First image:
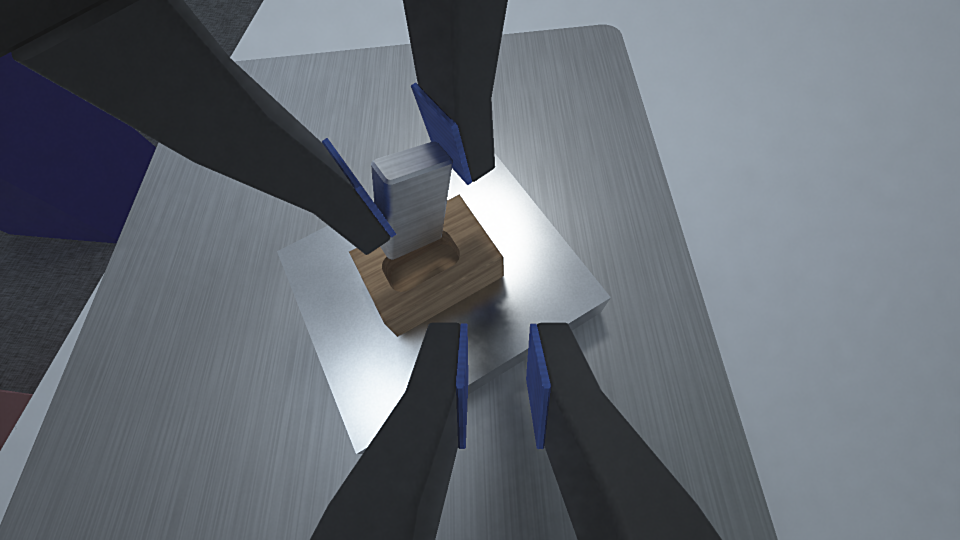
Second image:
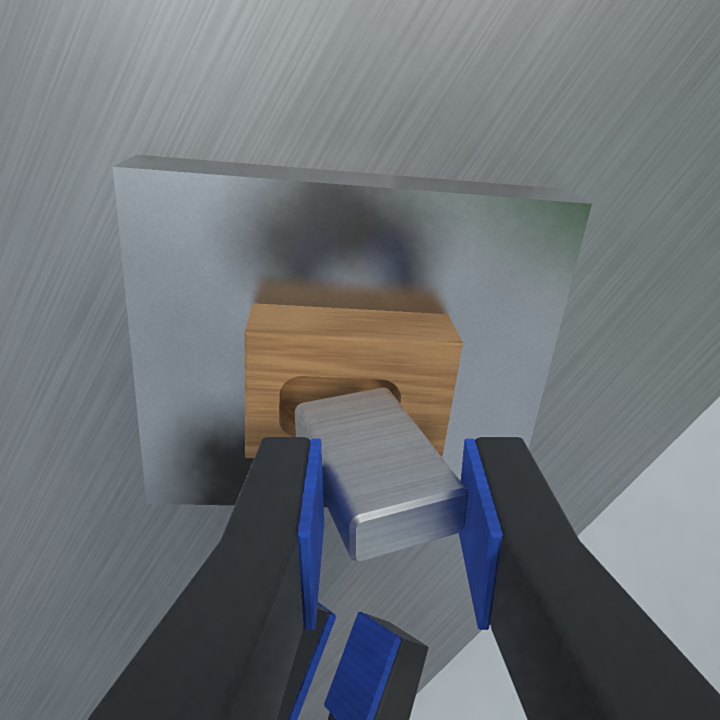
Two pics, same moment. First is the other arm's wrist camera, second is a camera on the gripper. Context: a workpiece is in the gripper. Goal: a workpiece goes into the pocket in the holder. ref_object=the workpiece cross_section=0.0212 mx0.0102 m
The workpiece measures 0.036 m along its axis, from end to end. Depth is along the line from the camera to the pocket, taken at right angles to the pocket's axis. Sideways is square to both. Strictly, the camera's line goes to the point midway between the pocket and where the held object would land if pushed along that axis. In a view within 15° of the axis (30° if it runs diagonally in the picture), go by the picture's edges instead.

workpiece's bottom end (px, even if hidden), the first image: [410, 239]
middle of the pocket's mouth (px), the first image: [420, 259]
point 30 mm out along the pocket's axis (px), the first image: [398, 214]
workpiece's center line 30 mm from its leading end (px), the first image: [412, 175]
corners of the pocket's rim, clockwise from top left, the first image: [377, 260], [443, 225], [465, 258], [396, 297]
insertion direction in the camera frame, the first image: [0.08, 0.42, 0.90]
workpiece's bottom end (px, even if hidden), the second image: [342, 413]
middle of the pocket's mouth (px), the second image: [339, 409]
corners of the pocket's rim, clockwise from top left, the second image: [280, 375], [403, 380], [395, 441], [278, 437]
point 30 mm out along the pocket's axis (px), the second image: [345, 495]
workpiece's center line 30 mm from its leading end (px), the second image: [398, 505]
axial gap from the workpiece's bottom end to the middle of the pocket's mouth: 8.4 mm
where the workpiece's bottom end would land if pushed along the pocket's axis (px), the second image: [341, 393]
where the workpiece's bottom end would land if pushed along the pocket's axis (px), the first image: [415, 250]

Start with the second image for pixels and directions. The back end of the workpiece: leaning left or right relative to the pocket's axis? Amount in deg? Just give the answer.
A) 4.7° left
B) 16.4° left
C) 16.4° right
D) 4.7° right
C

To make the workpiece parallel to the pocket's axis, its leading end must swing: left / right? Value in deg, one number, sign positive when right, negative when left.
+16.4

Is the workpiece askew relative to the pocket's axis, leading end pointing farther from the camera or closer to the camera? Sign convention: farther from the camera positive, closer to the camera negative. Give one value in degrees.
-2.1

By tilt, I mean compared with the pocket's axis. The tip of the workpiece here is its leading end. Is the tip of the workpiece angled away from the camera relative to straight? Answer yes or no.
no

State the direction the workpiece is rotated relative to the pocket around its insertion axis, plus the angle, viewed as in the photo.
counterclockwise, 5.0°

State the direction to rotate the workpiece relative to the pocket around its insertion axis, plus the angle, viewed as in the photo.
clockwise, 5.0°

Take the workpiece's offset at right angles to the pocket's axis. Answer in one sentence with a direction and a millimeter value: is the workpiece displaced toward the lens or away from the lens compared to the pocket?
It is displaced 4.3 mm toward the lens.

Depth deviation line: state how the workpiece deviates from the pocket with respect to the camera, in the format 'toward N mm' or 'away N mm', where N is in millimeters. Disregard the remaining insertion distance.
toward 4.3 mm

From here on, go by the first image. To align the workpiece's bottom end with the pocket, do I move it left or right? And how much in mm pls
right, 0.3 mm

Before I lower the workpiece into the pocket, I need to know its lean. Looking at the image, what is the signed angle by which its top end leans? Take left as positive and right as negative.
-16.5°

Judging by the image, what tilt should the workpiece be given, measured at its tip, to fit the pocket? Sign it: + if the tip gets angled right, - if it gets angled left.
16.5°
